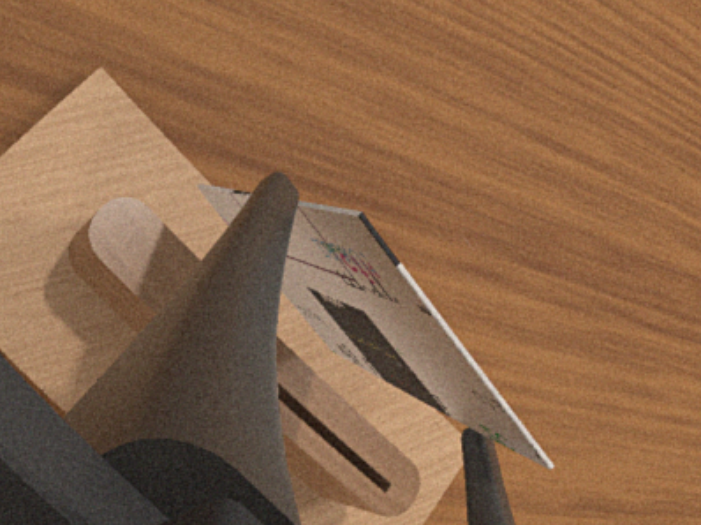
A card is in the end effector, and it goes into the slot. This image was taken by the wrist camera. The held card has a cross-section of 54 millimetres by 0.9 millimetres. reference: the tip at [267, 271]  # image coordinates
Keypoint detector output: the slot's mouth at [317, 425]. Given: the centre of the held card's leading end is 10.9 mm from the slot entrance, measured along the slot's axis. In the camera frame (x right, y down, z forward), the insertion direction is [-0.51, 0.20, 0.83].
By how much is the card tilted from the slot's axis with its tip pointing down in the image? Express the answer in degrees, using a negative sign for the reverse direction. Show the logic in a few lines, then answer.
Tip at [267, 271]
50 mm back along its center line: [358, 311]
If it were straight, that would be at [372, 241]
The difference has a component of 68.6 px down in the image
At about 5.47 px/mm, that's 68.6 / 5.47 = 12.5 mm
Its tail end leans asin(12.5 / 50) = 14° that way, so its tip points up in the image
So: -14
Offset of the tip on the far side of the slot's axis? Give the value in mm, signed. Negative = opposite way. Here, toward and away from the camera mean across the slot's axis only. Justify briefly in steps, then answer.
Tip at [267, 271], slot at [317, 425]
Gap along the axis ≈ 10.9 mm
Pushed straight in, it lands at [251, 276]
Its miss has a component of 58.6 px towards the camera
Scale that way ≈ 3.62 px/mm
Offset = 58.6 / 3.62 = 16.2 mm
So: -16.2
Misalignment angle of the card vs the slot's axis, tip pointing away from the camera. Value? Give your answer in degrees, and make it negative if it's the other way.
3
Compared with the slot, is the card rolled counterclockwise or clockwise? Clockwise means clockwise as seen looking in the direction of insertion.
clockwise
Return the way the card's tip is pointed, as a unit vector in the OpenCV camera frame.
[-0.47, -0.05, 0.88]
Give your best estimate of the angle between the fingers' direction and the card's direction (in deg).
34 degrees
